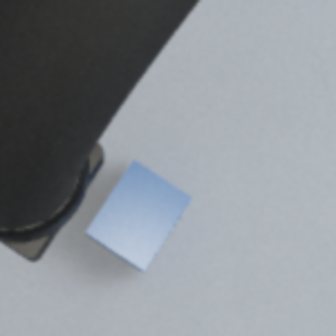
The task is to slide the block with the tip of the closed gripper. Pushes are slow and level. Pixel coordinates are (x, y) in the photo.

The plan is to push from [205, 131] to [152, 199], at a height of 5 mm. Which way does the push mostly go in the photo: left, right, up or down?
down

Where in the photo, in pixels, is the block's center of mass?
[138, 216]

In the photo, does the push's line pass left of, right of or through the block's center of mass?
Through it

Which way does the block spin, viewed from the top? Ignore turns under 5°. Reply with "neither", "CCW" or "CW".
neither
